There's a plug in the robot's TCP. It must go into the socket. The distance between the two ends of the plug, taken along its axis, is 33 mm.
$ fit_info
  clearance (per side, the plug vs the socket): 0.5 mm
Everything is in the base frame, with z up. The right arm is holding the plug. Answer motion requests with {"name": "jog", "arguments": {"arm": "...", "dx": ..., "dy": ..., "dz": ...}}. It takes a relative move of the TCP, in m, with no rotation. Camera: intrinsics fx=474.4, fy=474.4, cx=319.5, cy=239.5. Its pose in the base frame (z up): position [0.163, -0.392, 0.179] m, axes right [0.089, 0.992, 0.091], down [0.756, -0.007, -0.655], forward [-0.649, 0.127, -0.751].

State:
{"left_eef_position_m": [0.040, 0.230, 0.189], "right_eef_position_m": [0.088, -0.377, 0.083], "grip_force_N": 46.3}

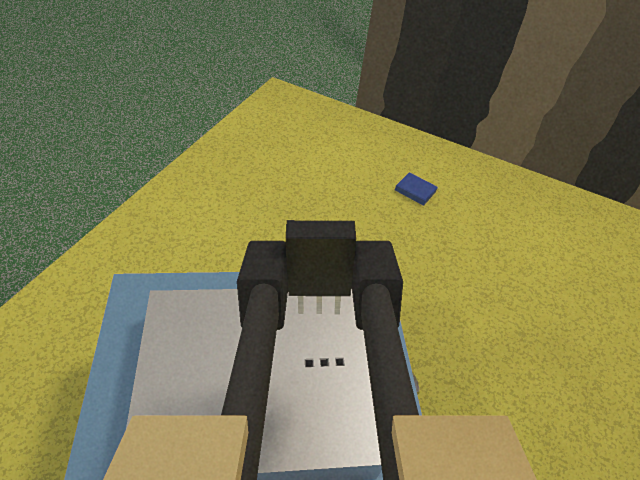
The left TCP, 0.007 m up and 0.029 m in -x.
{"name": "jog", "arguments": {"arm": "left", "dx": -0.029, "dy": 0.000, "dz": 0.007}}
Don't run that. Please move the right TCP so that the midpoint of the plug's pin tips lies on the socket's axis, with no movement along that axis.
{"name": "jog", "arguments": {"arm": "right", "dx": 0.001, "dy": 0.004, "dz": 0.000}}
